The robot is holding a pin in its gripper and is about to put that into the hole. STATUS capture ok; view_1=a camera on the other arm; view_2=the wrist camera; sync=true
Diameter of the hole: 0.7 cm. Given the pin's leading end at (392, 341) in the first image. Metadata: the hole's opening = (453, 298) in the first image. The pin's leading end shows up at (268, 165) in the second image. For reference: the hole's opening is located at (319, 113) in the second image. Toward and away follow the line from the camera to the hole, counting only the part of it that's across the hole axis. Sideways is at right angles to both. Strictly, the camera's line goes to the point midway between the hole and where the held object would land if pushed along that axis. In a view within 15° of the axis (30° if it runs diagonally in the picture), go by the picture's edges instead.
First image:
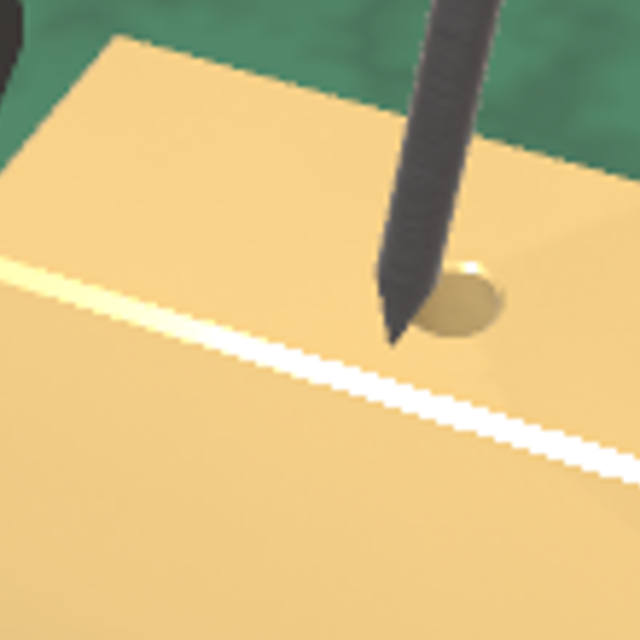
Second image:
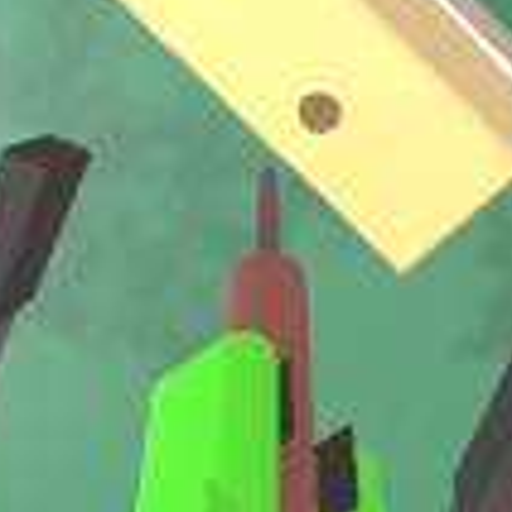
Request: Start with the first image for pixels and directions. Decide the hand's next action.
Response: Swing the pin's rear end 9 deg left, pivoting on its tip. Move the pin 0.0044 m right and 0.0096 m to the far side. Then guide it straight in.
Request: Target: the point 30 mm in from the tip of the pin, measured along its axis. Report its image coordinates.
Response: (464, 14)
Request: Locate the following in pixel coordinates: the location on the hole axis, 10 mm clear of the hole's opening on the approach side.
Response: (453, 199)
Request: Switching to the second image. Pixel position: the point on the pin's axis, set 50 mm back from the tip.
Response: (267, 318)
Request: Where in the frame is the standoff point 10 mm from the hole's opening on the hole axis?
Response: (312, 132)
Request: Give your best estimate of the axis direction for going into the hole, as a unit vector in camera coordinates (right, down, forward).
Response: [0.16, -0.33, 0.93]
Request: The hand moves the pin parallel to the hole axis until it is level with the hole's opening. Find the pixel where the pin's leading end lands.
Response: (274, 154)
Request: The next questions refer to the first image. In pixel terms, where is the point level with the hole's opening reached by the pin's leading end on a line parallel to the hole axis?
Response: (393, 397)
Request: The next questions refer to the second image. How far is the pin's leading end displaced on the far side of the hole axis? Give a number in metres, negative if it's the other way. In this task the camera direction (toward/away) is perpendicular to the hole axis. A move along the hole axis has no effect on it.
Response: 0.0098
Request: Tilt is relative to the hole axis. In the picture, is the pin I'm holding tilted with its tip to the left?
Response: Yes
